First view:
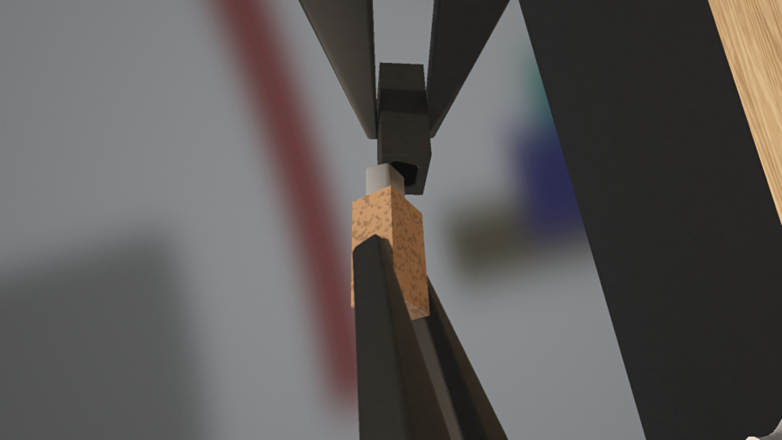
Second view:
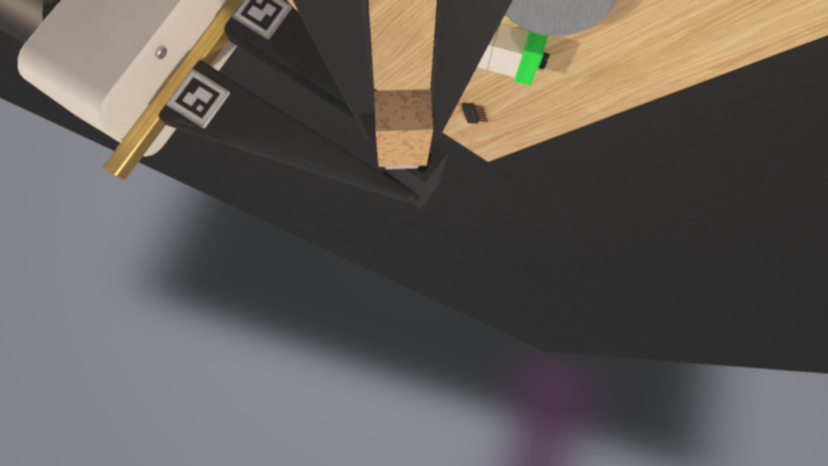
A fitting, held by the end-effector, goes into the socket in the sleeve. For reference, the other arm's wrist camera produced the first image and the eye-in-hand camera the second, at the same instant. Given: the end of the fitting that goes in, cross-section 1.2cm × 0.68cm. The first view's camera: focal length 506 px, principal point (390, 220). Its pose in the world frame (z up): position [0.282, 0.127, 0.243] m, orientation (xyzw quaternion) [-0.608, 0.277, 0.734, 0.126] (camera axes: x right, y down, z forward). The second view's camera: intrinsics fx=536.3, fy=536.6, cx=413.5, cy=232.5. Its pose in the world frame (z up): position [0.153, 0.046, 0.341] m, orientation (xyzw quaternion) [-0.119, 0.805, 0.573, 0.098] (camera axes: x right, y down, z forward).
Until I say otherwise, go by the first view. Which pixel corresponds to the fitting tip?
(386, 174)

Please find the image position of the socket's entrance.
(403, 176)

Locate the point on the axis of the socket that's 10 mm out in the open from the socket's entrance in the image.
(404, 204)

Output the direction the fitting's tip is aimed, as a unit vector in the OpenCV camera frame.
[-0.03, -0.84, 0.55]

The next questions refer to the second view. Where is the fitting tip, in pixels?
(401, 159)

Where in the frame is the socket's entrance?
(415, 154)

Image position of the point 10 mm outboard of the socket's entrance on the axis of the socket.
(416, 144)

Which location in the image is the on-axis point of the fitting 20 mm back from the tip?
(402, 139)

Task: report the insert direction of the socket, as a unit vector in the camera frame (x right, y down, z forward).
[-0.04, 0.20, 0.98]

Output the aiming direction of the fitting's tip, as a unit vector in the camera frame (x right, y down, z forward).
[-0.04, 0.20, 0.98]

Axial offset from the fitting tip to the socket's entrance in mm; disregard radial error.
1 mm

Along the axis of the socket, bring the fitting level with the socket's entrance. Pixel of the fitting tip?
(401, 161)

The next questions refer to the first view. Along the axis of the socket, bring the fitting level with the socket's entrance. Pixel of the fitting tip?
(386, 170)

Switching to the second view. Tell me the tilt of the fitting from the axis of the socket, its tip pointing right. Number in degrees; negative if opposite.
0

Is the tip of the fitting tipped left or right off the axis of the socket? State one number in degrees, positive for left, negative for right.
0

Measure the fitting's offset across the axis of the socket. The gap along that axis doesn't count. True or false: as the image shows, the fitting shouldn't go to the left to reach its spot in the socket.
True

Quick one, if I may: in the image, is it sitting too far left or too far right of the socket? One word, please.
left

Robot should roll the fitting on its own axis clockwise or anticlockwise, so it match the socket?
clockwise

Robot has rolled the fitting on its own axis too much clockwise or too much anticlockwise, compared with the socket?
anticlockwise

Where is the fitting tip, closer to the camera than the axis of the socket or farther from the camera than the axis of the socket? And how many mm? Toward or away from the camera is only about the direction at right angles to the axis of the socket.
3 mm closer

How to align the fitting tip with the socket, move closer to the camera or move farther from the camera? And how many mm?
3 mm farther

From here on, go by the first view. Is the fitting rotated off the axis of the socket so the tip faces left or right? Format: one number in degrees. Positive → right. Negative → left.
0
